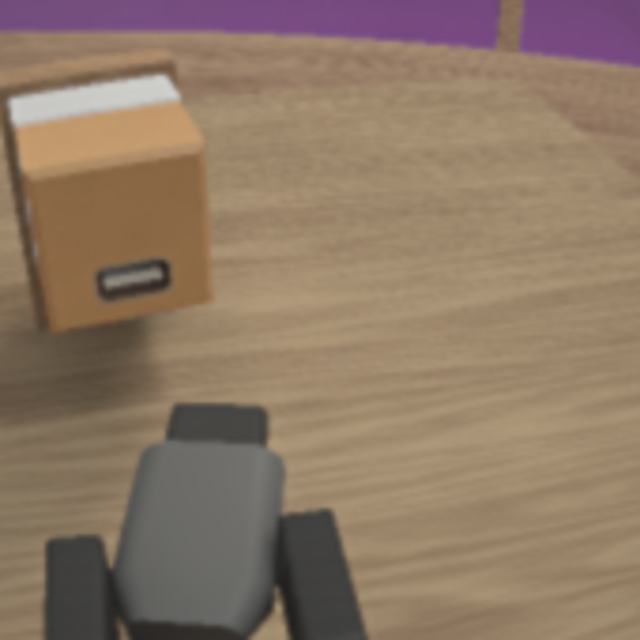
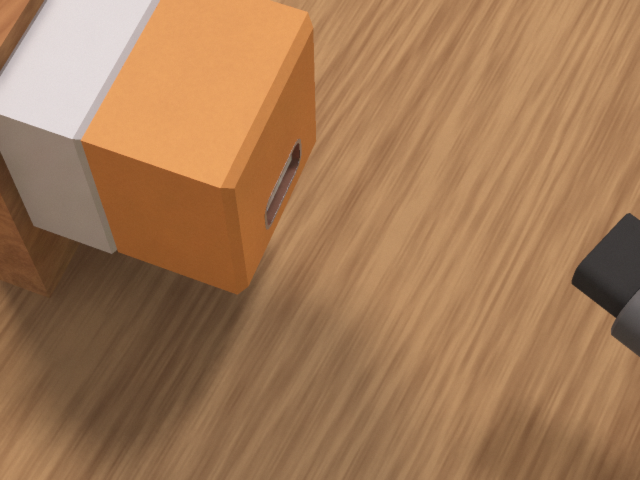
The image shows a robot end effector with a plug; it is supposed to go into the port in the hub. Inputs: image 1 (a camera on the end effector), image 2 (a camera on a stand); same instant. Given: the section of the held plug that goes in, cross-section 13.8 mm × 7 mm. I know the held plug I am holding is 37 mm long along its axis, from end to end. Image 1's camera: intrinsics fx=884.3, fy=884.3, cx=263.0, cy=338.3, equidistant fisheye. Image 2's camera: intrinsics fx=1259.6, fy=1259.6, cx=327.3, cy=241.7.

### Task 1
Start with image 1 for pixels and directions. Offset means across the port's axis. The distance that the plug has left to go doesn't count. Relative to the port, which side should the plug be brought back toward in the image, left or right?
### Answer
Left
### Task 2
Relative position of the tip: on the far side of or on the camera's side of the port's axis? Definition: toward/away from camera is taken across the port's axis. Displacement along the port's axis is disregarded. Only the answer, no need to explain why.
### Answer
Camera's side
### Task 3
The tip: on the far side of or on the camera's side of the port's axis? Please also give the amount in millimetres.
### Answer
Camera's side, 5.9 mm
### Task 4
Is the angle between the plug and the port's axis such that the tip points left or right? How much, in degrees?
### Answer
Right, 21°
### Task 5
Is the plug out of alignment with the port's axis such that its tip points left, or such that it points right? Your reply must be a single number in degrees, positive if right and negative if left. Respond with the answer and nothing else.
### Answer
+21
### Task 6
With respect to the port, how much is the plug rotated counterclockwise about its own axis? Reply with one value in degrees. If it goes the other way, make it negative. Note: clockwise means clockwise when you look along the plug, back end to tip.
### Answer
0
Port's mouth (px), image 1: [133, 280]
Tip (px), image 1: [220, 420]
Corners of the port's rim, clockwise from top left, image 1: [95, 270], [168, 257], [171, 289], [99, 303]
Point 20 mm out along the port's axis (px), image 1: [154, 338]
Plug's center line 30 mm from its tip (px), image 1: [192, 588]
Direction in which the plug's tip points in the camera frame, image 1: [0.07, -0.59, 0.80]
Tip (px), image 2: [599, 247]
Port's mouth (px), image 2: [283, 184]
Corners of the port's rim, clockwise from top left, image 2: [298, 138], [300, 161], [267, 229], [265, 208]
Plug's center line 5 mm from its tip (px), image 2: [625, 267]
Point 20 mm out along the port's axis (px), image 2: [396, 222]
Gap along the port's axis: 51.8 mm
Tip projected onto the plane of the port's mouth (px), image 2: [290, 144]
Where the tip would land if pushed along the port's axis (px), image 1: [148, 246]
